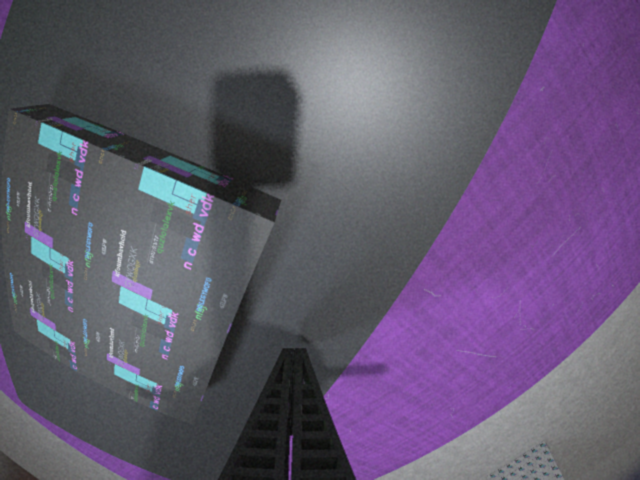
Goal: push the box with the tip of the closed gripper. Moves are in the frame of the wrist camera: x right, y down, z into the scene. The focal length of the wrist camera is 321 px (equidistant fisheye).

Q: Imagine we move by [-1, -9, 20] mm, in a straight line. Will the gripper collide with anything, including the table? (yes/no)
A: yes
